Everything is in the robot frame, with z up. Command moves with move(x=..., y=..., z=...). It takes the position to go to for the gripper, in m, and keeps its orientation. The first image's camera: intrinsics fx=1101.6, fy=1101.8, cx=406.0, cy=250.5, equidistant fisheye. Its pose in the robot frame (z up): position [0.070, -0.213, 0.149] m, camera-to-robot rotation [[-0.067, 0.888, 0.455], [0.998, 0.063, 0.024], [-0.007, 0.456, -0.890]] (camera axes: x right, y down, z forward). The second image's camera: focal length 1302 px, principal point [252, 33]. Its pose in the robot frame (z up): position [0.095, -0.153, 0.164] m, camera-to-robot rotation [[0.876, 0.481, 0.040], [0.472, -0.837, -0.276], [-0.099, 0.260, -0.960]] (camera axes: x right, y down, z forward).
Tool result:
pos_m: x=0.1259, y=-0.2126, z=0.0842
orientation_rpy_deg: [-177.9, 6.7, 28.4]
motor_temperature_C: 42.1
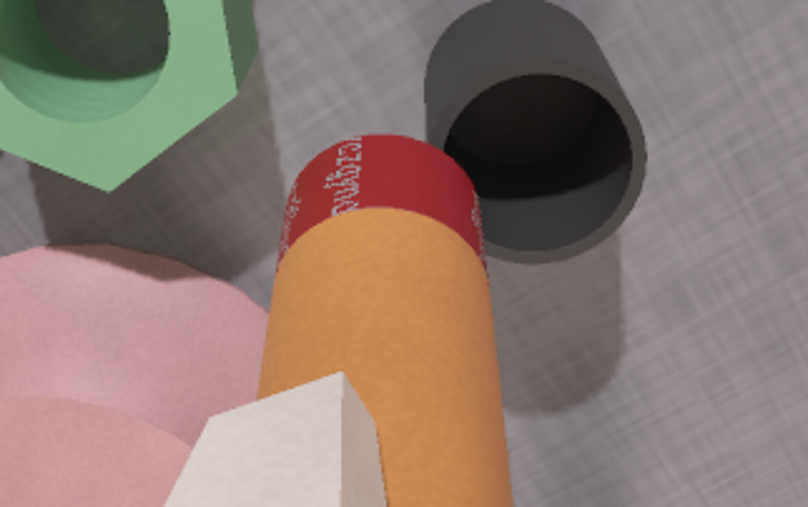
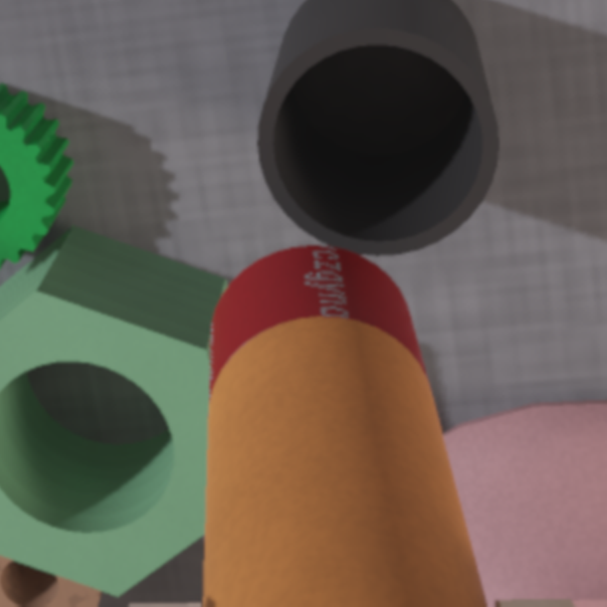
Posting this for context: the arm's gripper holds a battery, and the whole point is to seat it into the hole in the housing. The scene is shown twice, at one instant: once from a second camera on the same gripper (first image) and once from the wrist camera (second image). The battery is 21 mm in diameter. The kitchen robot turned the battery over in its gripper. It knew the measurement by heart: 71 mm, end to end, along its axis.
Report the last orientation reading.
[-177.9, 6.7, 28.4]
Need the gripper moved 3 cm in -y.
move(x=0.1259, y=-0.2426, z=0.0842)
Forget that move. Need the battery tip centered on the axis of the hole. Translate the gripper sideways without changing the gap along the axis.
move(x=0.1235, y=-0.1949, z=0.0842)
